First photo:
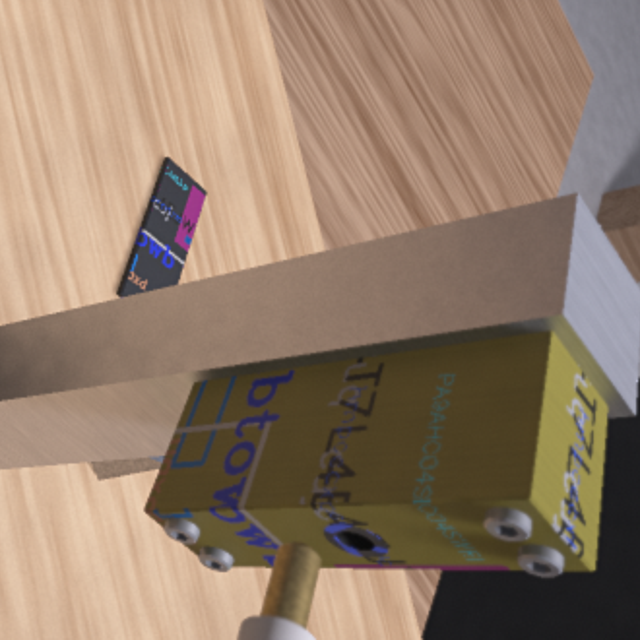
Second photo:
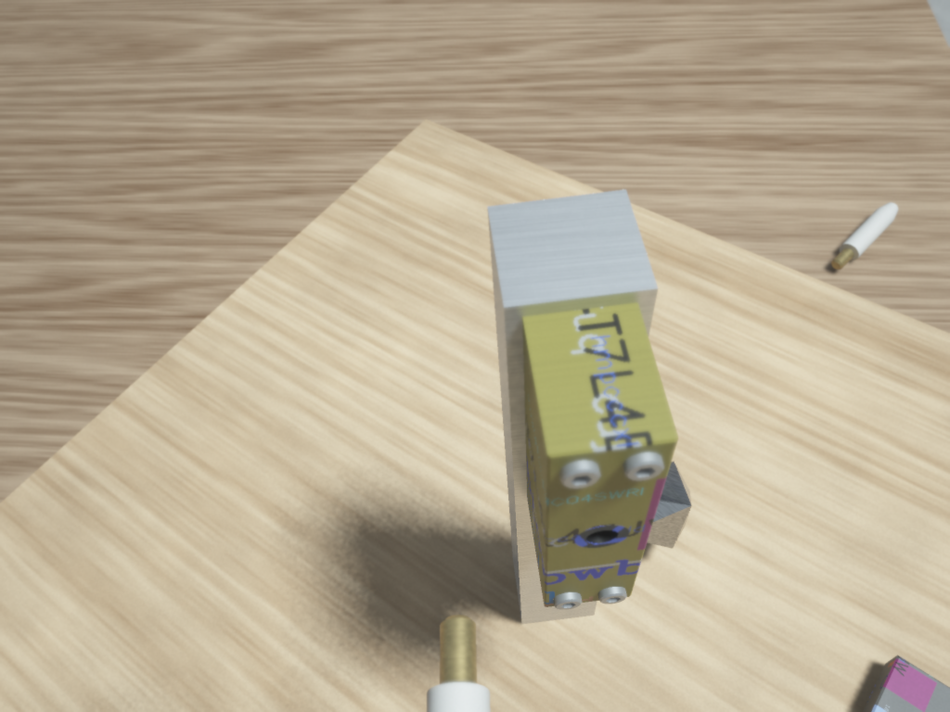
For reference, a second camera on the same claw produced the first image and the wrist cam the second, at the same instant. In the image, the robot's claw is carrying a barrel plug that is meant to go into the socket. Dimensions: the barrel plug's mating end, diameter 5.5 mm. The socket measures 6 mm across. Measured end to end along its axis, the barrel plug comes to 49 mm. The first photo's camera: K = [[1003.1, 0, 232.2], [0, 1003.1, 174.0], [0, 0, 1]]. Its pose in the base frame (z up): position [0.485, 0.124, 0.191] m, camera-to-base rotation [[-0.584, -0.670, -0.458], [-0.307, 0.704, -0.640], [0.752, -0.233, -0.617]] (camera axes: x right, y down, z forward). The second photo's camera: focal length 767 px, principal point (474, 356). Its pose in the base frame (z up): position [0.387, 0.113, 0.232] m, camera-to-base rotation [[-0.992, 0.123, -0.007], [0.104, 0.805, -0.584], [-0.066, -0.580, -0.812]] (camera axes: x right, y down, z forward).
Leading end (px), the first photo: (300, 550)
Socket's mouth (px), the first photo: (355, 541)
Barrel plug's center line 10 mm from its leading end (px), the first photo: (281, 629)
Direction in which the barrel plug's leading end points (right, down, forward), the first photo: [0.27, -0.62, 0.74]
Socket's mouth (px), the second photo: (602, 536)
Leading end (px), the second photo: (458, 619)
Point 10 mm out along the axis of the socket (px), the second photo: (613, 590)
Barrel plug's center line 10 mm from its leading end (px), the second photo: (458, 686)
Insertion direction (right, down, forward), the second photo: [-0.10, -0.80, 0.58]
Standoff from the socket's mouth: 15.7 mm
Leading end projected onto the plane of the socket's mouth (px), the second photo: (449, 525)
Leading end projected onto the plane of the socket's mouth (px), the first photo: (331, 438)

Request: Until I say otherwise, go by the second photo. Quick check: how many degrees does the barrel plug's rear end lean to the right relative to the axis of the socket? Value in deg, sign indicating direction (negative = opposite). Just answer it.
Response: -4.2

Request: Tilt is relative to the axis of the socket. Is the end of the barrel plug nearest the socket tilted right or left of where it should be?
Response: right

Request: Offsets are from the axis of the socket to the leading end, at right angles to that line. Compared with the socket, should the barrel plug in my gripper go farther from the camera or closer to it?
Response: It should go farther from the camera.

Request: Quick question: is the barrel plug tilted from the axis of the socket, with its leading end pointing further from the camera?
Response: Yes
